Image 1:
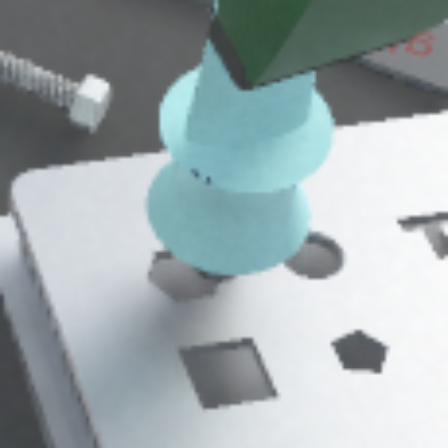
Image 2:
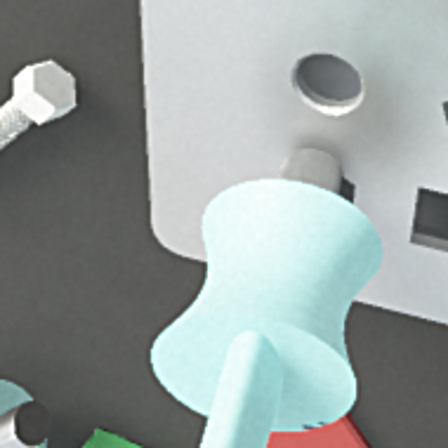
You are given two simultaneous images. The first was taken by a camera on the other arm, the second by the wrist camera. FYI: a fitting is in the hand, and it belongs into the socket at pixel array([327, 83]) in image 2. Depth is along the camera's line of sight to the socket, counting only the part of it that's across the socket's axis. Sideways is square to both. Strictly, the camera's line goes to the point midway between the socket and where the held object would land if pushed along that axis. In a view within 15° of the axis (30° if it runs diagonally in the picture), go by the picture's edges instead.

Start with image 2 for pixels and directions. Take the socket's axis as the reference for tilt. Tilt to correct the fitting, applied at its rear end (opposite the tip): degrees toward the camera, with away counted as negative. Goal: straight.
2°
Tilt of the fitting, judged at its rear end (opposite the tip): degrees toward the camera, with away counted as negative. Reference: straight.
-2°
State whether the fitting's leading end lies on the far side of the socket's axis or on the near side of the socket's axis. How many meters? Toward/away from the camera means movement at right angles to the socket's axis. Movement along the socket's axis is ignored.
0.0114 m to the far side
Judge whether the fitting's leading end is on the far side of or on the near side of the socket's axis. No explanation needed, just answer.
far side
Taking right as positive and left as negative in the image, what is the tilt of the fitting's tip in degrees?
-7°
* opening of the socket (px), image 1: (311, 254)
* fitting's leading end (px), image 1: (217, 260)
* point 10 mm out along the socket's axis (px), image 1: (328, 193)
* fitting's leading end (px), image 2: (313, 168)
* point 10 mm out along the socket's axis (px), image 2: (294, 149)
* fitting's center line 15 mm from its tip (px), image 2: (279, 287)
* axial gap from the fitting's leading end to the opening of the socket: 0.0007 m
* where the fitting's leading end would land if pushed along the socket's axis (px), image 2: (315, 164)
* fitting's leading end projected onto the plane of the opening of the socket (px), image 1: (216, 264)
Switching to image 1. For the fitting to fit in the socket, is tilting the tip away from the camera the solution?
No
